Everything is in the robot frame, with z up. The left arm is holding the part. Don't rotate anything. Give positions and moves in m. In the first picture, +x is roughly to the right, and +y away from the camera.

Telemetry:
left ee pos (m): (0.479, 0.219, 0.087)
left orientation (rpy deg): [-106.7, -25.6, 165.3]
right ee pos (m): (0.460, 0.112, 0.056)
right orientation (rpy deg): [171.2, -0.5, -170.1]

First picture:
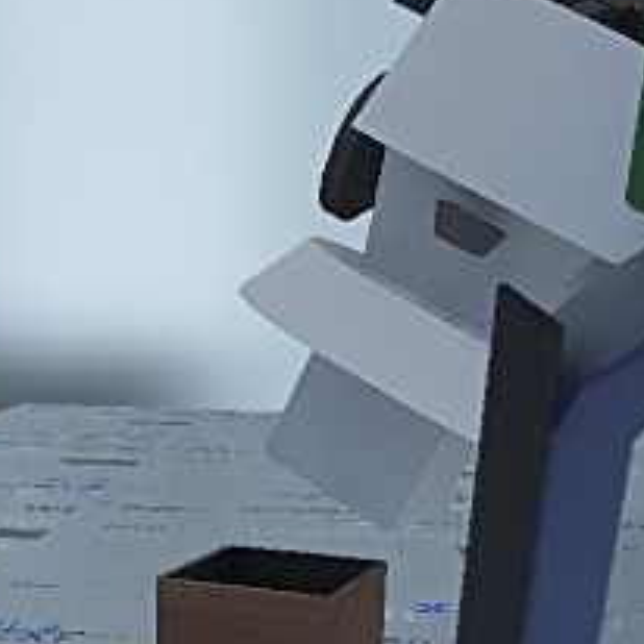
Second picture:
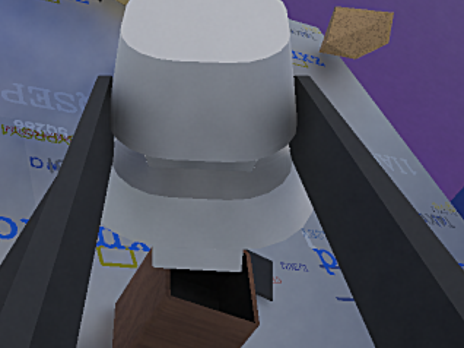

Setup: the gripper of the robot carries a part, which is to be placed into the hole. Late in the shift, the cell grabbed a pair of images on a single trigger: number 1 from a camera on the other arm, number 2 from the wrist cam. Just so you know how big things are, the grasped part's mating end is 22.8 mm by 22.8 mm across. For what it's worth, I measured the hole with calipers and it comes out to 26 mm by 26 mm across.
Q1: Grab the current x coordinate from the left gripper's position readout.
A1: 0.479 m
